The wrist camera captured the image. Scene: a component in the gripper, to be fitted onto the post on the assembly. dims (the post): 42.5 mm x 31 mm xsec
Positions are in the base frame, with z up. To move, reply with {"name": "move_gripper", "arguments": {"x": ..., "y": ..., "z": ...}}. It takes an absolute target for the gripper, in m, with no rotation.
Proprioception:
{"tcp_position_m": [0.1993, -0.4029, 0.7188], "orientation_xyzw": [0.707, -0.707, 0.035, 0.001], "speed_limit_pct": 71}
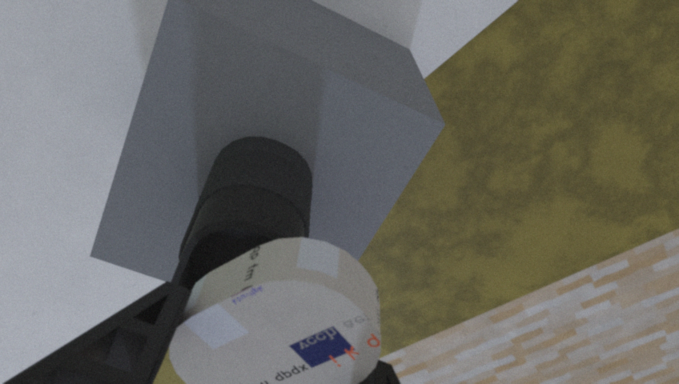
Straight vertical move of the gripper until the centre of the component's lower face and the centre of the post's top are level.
{"name": "move_gripper", "arguments": {"x": 0.1993, "y": -0.4029, "z": 0.7065}}
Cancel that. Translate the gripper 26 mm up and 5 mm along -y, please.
{"name": "move_gripper", "arguments": {"x": 0.1993, "y": -0.4079, "z": 0.7448}}
